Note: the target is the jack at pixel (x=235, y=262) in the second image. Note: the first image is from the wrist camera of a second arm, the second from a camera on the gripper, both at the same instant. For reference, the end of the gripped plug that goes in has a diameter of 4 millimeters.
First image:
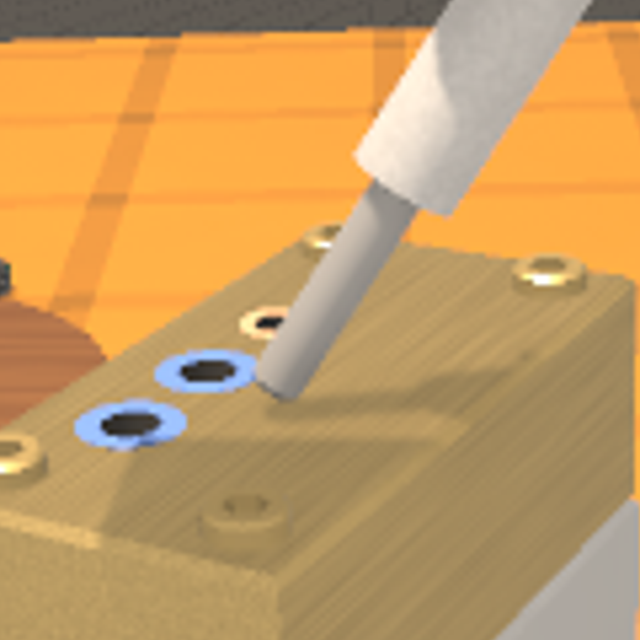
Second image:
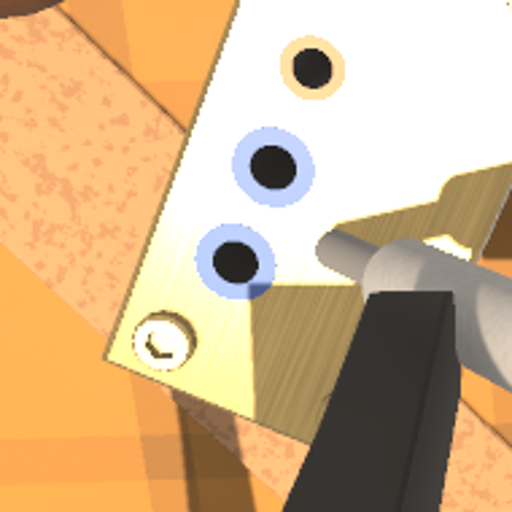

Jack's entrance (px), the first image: (130, 424)
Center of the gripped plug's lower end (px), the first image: (271, 389)
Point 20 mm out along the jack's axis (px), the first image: (112, 162)
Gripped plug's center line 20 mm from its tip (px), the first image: (418, 160)
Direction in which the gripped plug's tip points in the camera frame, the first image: [-0.50, 0.81, 0.30]
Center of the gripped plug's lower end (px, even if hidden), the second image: (332, 248)
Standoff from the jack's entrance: 1.9 mm
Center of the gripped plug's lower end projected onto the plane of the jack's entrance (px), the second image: (336, 242)
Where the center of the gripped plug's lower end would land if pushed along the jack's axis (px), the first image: (272, 412)
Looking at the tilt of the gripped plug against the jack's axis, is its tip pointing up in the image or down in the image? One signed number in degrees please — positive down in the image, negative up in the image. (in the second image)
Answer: 5
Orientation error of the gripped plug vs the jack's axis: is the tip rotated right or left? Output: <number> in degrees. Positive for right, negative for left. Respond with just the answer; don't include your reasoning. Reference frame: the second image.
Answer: -33
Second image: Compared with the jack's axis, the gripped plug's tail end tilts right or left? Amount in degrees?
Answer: 33 deg right
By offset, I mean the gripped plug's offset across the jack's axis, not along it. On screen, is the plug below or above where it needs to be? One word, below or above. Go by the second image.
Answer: above
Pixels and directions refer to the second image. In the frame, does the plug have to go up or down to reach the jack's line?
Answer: It has to go down in the frame.
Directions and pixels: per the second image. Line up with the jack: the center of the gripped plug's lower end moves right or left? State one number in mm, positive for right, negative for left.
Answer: -10.2
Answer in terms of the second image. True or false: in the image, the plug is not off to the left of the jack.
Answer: True
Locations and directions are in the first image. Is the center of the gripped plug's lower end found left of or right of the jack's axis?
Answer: Right
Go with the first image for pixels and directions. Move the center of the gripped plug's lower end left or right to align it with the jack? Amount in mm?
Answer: 10.4 mm left
